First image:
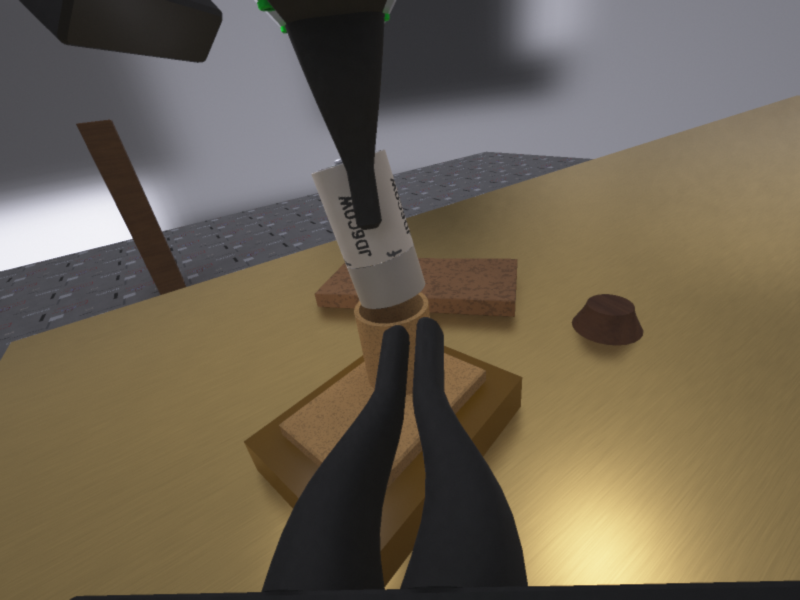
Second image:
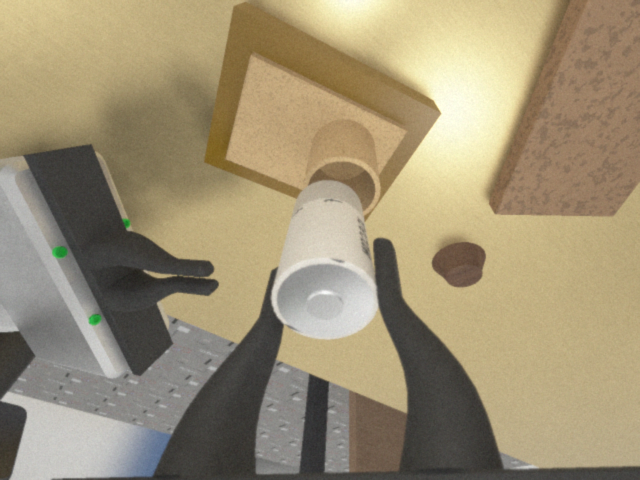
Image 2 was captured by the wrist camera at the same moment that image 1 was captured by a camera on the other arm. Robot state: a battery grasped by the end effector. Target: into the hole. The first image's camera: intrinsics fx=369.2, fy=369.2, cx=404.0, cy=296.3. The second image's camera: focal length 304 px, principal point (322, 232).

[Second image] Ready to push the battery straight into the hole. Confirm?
Not yet. Swing the battery's rear end 12° away from the camera, pivoting on its tip. Shift the battery 4.6 mm right and 3.8 mm toward the camera. Then guide it straight in.
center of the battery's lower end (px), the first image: (393, 292)
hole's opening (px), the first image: (391, 305)
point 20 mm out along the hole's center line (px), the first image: (384, 260)
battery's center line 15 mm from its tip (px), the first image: (380, 257)
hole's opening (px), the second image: (341, 191)
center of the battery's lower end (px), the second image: (327, 212)
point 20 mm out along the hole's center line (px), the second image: (339, 224)
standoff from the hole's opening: 8.7 mm
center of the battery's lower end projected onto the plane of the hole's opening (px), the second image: (329, 198)
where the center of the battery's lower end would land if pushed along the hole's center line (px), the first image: (395, 312)
